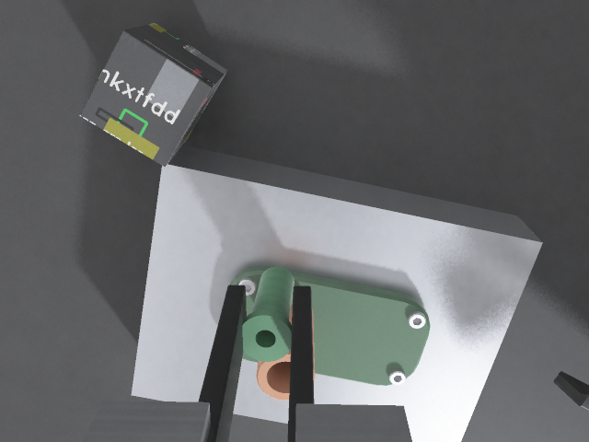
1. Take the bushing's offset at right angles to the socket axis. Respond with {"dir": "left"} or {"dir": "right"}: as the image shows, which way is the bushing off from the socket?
{"dir": "left"}
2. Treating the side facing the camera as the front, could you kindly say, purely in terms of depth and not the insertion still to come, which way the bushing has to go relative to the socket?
Toward the back
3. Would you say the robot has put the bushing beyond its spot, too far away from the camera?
No
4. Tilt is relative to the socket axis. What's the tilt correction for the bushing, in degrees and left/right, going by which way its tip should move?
3° left
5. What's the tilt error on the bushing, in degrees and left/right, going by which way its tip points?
3° right
